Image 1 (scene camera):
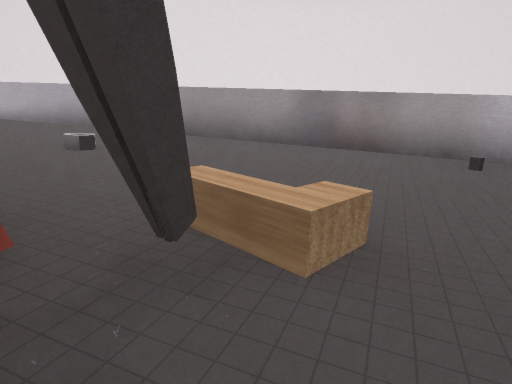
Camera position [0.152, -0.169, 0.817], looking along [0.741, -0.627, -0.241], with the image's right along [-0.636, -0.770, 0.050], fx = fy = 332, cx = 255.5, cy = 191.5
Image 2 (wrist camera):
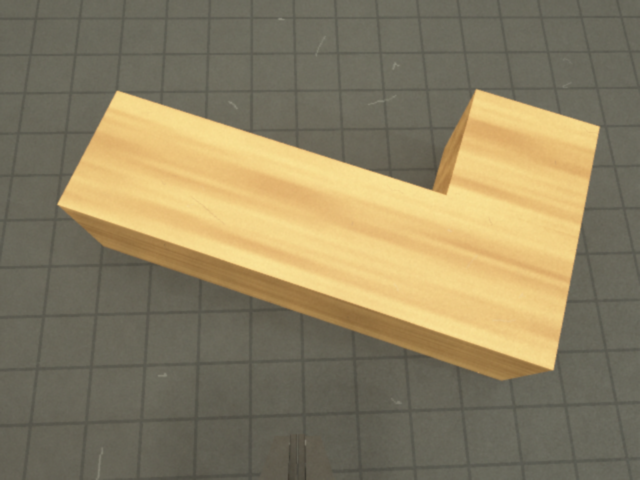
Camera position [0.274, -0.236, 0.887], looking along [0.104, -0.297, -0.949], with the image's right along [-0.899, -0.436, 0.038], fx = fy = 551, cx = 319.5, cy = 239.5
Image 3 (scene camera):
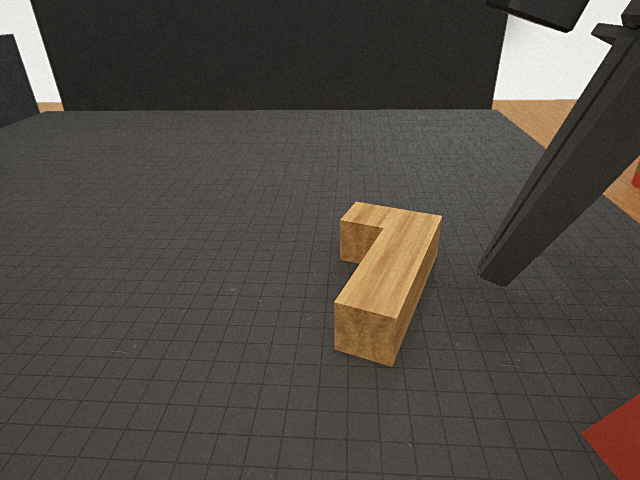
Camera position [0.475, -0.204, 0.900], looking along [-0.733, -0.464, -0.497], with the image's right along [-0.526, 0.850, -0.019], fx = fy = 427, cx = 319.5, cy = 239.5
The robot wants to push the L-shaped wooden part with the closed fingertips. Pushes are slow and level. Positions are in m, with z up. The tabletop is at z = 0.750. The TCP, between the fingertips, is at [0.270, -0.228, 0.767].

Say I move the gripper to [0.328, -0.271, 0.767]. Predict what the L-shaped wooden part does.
It slides, and turns clockwise by about 20° (seen from above).
